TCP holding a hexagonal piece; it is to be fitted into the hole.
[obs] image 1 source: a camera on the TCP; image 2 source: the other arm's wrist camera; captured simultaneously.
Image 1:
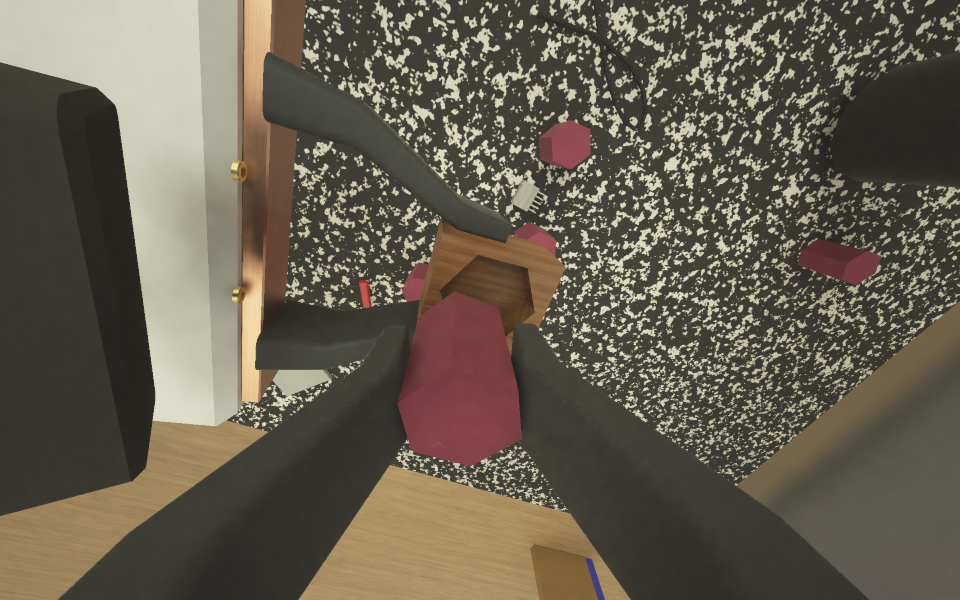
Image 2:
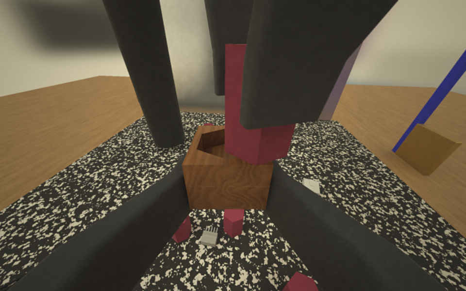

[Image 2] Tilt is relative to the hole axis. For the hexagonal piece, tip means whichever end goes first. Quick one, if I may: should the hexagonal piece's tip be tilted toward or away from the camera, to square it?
Toward
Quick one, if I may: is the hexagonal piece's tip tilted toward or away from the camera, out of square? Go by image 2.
Away
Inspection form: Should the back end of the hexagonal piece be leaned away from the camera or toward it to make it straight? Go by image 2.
The back end should be leaned 4° away from the camera.
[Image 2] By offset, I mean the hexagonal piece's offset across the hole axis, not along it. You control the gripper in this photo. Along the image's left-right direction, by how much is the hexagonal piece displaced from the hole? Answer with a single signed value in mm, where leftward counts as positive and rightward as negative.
-12.0 mm
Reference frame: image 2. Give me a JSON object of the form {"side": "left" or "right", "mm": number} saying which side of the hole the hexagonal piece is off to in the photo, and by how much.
{"side": "right", "mm": 12.0}
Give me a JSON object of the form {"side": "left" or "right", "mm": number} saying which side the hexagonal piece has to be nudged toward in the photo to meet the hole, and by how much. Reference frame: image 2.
{"side": "left", "mm": 12.0}
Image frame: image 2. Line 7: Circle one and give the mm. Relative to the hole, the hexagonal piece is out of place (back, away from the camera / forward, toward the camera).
Forward, toward the camera, 4.1 mm
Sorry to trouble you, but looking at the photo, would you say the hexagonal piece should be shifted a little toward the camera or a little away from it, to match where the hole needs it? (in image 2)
away
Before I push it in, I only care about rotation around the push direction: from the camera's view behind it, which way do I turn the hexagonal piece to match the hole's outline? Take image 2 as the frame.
Counterclockwise
